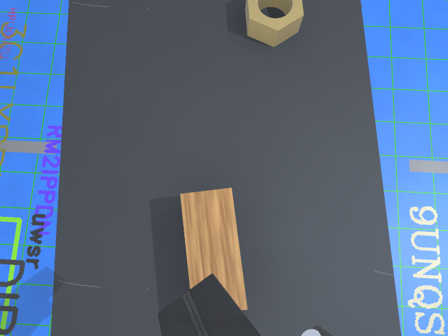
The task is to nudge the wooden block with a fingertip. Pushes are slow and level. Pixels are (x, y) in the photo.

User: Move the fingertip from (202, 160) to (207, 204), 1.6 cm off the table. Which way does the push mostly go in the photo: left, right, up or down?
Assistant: down

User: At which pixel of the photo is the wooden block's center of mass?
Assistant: (213, 250)

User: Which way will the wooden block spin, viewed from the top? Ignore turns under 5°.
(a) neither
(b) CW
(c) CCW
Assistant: a
